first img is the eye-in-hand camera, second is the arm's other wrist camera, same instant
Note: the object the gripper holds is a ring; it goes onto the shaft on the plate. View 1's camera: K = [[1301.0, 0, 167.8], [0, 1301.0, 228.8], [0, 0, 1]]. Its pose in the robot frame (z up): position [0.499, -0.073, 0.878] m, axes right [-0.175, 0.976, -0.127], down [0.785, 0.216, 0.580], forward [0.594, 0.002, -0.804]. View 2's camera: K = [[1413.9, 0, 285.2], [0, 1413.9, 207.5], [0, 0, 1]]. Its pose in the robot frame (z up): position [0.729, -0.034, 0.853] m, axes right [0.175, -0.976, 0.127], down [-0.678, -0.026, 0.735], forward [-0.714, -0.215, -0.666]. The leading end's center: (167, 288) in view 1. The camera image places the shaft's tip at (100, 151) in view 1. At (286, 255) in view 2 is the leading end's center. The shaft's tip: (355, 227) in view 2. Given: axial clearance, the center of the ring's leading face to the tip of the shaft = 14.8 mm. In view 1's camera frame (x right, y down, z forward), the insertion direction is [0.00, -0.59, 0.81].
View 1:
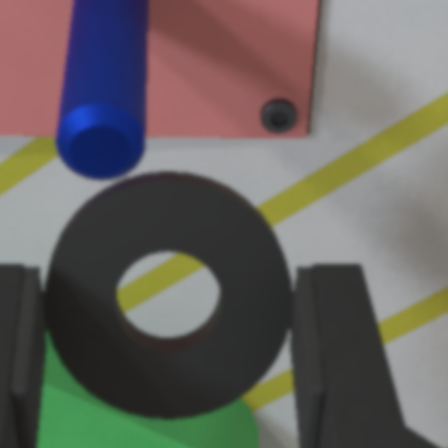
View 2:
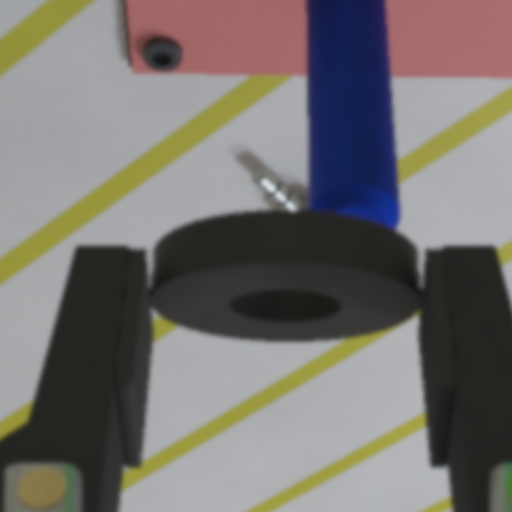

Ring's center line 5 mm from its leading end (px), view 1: (168, 300)
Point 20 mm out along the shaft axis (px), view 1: (93, 239)
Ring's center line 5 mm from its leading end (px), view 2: (285, 295)
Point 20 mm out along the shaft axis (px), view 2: (360, 350)
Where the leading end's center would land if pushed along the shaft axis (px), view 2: (286, 165)
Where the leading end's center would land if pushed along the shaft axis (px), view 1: (167, 222)
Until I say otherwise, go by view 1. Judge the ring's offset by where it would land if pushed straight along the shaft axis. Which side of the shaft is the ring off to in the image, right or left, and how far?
Right, 9.6 mm
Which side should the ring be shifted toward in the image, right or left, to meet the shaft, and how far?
Left, 9.6 mm
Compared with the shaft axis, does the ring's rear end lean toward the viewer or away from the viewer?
Toward
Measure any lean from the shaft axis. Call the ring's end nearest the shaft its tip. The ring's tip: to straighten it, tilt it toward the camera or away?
Toward, by 21°.
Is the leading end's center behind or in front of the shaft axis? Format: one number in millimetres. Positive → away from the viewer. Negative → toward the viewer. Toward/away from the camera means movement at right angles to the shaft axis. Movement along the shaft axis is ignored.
11.4
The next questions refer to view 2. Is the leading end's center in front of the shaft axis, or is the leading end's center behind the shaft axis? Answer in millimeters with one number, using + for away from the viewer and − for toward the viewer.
-12.0
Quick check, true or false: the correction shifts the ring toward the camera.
False
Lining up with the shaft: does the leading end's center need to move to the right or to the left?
Right
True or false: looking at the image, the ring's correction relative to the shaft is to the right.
True
